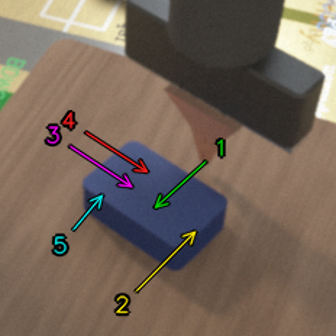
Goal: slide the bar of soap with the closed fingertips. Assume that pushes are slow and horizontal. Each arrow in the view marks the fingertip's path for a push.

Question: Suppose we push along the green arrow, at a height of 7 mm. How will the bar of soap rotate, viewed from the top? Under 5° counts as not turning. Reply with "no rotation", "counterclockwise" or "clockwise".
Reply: no rotation
